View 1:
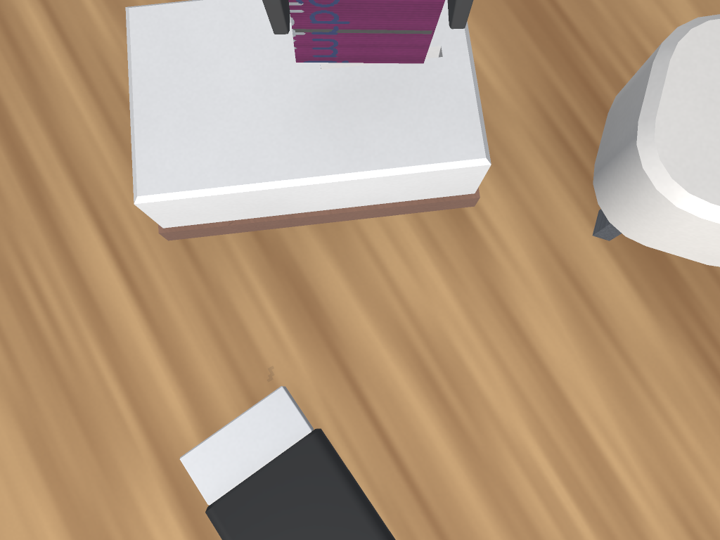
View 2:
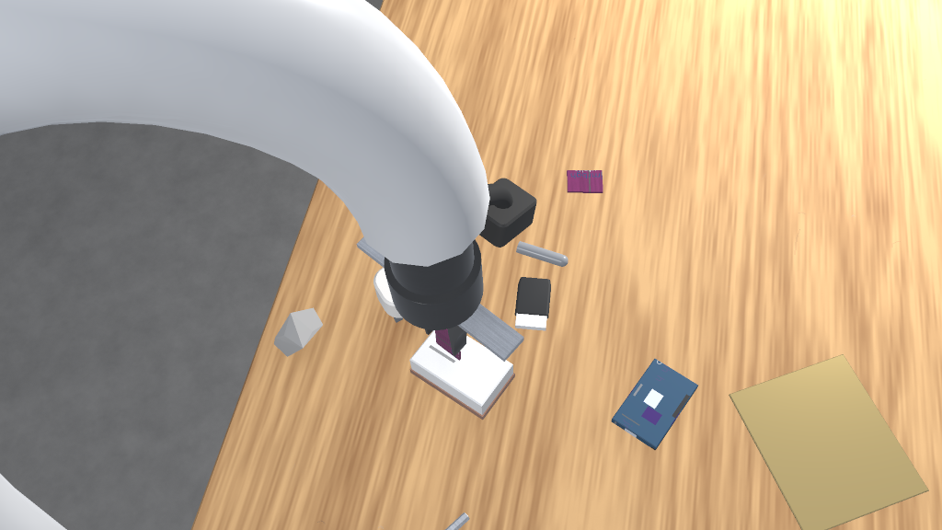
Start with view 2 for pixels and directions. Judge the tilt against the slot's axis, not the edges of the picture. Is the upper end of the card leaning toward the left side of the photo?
No

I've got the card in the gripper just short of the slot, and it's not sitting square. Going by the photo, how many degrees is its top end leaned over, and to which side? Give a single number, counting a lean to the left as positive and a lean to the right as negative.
-1.7°

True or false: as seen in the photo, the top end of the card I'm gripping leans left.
False

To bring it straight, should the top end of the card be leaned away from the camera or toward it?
Lean it 5.4 degrees toward the camera.

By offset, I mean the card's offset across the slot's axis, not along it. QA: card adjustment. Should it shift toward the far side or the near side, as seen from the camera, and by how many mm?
Far side, 1.1 mm

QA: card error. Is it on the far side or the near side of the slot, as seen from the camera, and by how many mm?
Near side, 1.1 mm

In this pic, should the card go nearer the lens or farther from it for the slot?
Farther

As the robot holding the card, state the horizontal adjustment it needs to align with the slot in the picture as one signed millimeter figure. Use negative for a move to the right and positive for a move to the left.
+5.3 mm

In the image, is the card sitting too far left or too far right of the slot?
Right

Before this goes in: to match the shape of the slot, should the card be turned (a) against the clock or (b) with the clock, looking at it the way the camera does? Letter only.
a

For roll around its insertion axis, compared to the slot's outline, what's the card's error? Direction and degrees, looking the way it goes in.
Clockwise 5.7°

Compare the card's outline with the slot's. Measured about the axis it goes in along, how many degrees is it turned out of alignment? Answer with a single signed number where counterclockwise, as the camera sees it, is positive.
-5.7 degrees
